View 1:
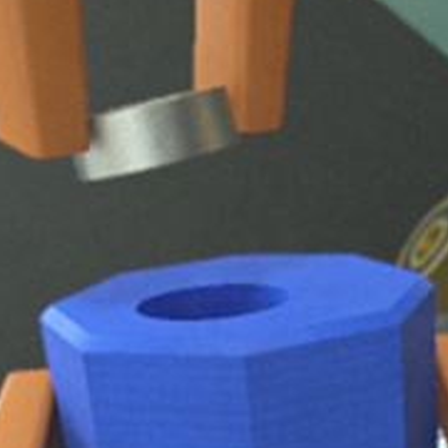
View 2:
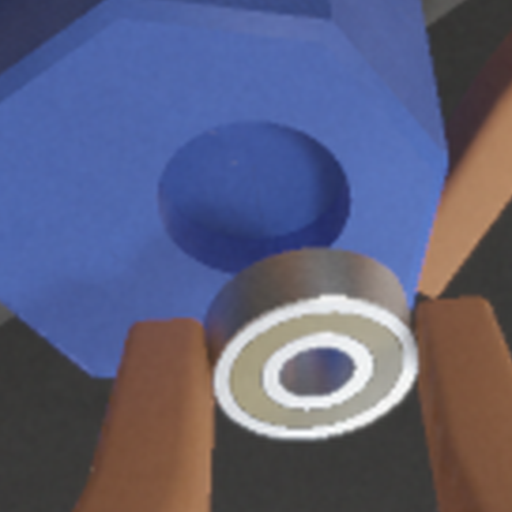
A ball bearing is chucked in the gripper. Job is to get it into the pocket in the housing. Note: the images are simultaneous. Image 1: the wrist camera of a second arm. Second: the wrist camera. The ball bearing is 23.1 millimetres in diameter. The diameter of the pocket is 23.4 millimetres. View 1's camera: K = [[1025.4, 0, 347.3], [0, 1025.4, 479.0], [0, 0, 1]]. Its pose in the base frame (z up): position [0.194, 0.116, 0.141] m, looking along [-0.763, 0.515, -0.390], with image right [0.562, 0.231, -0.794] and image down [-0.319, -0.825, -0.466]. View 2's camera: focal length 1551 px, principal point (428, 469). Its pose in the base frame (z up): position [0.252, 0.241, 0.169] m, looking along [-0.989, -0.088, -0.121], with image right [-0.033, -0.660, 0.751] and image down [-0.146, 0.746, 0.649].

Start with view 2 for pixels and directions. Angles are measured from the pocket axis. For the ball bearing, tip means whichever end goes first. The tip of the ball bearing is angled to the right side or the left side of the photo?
It is angled to the left side.
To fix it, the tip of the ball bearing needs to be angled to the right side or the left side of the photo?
It needs to be angled to the right side.
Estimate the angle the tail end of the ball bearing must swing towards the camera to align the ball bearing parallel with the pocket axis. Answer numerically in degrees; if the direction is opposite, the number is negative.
6.0
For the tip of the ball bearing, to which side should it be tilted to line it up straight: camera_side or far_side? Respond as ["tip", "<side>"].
["tip", "far_side"]
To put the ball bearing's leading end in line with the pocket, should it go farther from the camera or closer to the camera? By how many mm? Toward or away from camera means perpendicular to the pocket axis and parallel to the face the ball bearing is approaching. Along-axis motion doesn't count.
closer, 0.9 mm
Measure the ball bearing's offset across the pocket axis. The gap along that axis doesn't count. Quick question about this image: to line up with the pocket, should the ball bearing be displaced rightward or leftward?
It should be displaced leftward.
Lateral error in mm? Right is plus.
5.3 mm
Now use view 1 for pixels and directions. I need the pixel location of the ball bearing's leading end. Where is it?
(161, 159)
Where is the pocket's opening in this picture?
(212, 301)
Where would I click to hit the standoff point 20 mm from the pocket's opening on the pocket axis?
(197, 164)
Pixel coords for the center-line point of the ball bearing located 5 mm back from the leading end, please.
(150, 123)
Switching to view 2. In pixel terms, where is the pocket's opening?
(254, 202)
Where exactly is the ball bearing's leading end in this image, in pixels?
(306, 321)
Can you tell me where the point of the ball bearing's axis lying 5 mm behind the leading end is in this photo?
(313, 354)
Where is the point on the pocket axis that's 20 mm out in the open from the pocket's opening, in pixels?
(258, 310)
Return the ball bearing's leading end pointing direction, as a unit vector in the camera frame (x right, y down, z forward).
[-0.21, -0.79, 0.58]
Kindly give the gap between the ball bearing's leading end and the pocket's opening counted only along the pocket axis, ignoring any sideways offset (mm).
21.2 mm
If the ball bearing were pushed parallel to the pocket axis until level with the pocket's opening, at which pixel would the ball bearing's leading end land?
(298, 206)
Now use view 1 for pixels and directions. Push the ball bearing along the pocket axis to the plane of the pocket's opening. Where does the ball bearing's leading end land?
(179, 306)
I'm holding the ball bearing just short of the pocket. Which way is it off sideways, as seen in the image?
Left.
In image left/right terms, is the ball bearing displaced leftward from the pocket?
Yes
